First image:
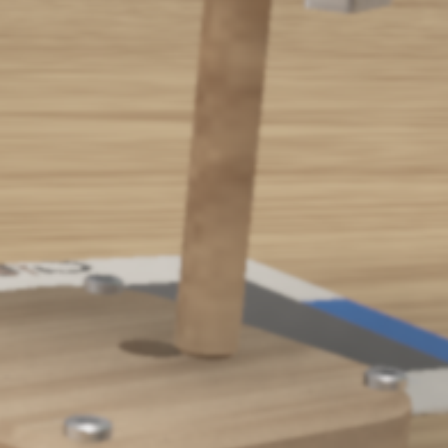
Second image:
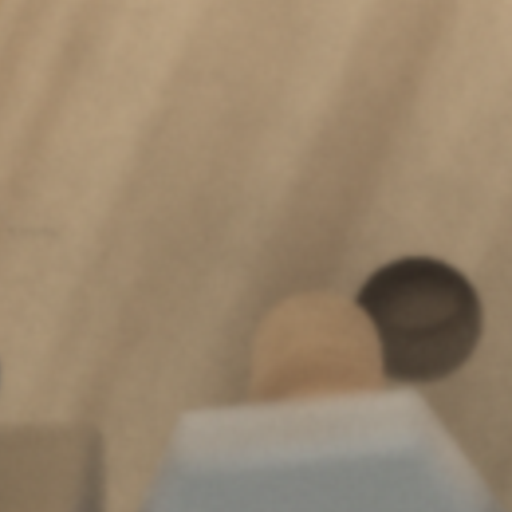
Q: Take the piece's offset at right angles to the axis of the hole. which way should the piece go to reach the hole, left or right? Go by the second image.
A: right

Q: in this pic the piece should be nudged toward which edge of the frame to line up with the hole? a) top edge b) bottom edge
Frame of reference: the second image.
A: a

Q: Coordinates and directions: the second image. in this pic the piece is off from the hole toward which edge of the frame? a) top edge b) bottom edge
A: b
